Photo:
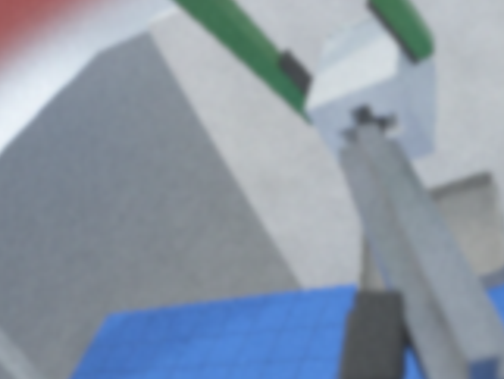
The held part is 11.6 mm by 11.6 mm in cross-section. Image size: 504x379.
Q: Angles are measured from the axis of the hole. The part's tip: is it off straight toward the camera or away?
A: Away, by 13°.
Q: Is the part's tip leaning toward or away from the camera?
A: It's leaning away from the camera.
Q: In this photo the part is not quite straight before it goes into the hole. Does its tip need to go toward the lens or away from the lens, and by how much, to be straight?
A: Toward the lens, 13°
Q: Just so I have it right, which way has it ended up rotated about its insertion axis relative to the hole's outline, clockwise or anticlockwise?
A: Clockwise
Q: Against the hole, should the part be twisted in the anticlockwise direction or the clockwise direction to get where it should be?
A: anticlockwise
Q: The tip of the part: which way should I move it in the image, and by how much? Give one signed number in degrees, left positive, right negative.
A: -13°
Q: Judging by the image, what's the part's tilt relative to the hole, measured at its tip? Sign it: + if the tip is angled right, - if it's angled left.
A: -13°
